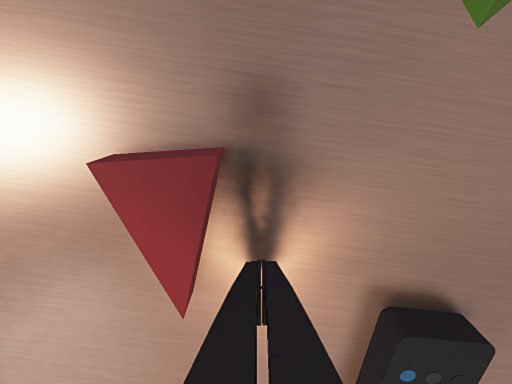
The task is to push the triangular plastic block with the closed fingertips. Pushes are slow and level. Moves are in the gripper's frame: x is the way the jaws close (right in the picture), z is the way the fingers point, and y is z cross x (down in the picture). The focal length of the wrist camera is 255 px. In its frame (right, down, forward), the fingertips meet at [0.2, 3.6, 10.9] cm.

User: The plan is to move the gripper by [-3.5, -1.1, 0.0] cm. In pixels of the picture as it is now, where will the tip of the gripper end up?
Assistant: [175, 254]

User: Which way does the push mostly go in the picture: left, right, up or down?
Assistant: left

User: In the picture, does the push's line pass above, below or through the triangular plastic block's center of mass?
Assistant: Below it

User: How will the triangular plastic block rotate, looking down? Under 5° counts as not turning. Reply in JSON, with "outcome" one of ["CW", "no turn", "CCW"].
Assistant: {"outcome": "CW"}

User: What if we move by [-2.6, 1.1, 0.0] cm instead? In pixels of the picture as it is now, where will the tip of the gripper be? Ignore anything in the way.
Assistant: [202, 298]

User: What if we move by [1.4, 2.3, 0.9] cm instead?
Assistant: [291, 304]

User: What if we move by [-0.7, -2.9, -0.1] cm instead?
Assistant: [243, 214]

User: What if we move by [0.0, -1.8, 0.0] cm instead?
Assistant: [260, 239]

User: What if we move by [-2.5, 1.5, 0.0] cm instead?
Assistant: [206, 305]
